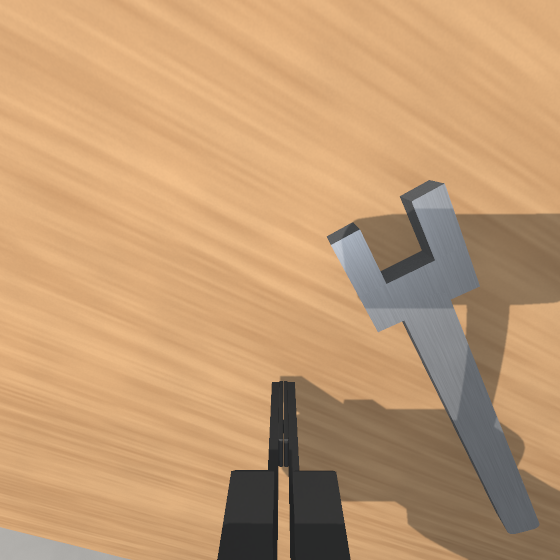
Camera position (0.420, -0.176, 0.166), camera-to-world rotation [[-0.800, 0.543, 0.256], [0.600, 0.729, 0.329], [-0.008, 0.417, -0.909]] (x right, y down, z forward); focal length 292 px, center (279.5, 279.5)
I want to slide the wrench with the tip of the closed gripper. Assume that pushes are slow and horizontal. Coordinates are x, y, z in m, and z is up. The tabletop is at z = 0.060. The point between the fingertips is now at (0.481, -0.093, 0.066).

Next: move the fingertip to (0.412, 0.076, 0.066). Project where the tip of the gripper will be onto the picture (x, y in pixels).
(548, 513)

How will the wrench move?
It slides, and turns counterclockwise by about 10° (seen from above).
